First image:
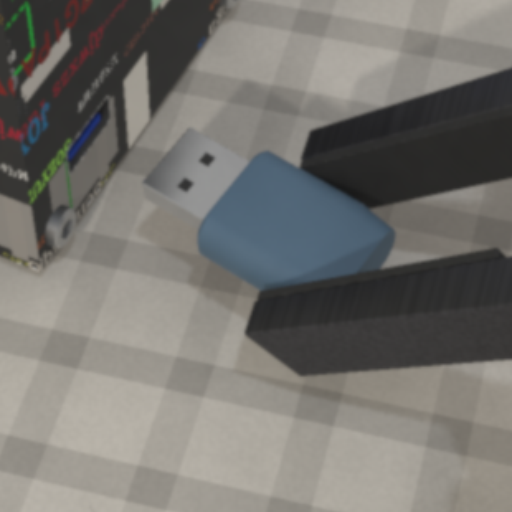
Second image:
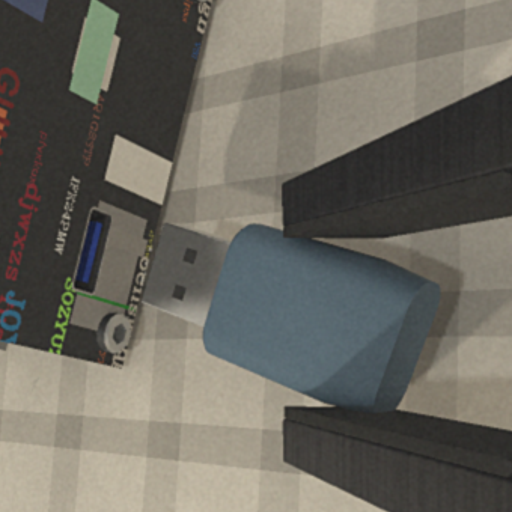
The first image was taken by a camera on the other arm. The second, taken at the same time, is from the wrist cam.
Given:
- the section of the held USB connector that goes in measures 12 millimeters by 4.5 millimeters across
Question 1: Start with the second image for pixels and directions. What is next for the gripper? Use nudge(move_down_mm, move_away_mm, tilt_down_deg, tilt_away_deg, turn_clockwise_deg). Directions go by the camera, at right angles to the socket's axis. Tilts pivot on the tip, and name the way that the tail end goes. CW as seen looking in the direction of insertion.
nudge(-0.3, 1.0, -10, -1, 10)
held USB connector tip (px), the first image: (166, 162)
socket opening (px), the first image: (88, 135)
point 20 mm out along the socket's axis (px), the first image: (206, 178)
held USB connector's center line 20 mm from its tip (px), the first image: (276, 226)
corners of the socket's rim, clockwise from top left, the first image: (107, 95), (109, 119), (69, 174), (66, 151)
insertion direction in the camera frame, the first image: [-0.90, -0.35, 0.26]
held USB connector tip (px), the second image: (160, 263)
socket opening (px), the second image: (92, 251)
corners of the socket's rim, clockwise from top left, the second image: (91, 208), (112, 216), (93, 294), (72, 287)
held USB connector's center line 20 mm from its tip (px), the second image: (287, 308)
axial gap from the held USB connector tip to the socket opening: 13.6 mm
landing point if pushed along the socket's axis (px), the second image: (88, 253)
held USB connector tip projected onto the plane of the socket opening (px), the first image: (86, 132)
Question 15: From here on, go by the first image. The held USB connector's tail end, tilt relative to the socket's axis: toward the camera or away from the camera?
toward
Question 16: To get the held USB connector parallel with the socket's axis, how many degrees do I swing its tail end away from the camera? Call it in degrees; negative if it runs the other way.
4
